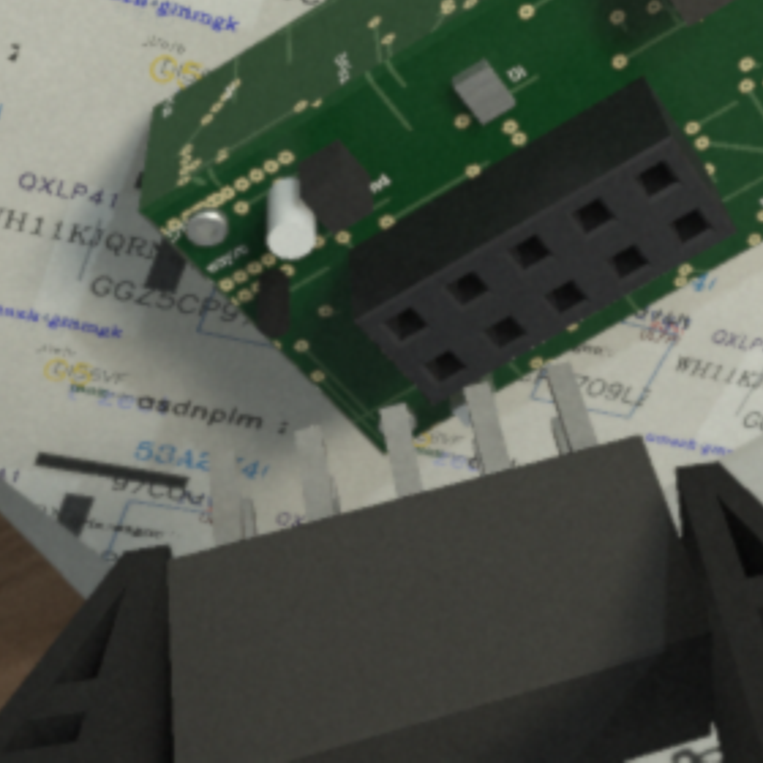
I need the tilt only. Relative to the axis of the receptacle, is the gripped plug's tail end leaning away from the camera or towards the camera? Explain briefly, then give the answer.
If it were straight, the gripped plug would be seen about 47° from end-on
It's seen about 55° from end-on
Its tail end leans 55 - 47 = 8° away from the camera, so its leading end points towards the camera
Answer: Away
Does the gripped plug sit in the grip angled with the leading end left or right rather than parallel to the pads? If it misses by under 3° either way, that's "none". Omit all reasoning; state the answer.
Left
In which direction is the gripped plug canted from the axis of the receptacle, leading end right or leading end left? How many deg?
Left, 4°
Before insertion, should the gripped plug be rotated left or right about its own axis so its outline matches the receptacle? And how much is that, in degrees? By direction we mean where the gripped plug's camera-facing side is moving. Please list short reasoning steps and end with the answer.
Across its leading end, its midline runs from (219, 486) to (572, 394)
Matched to the receptacle, that would run from (251, 524) to (552, 351)
So it's rolled about 25° right
Answer: Left, 25°
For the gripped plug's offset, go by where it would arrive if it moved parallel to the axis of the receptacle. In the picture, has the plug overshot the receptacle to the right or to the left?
It has overshot to the left.
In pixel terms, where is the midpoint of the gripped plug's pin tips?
(399, 439)
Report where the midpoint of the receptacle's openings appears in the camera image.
(547, 278)
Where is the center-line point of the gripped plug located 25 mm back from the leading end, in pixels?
(453, 704)
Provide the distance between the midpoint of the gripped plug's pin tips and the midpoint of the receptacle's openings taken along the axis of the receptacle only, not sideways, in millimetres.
19.2 mm
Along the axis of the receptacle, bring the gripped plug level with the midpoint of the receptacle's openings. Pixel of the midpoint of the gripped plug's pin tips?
(384, 301)
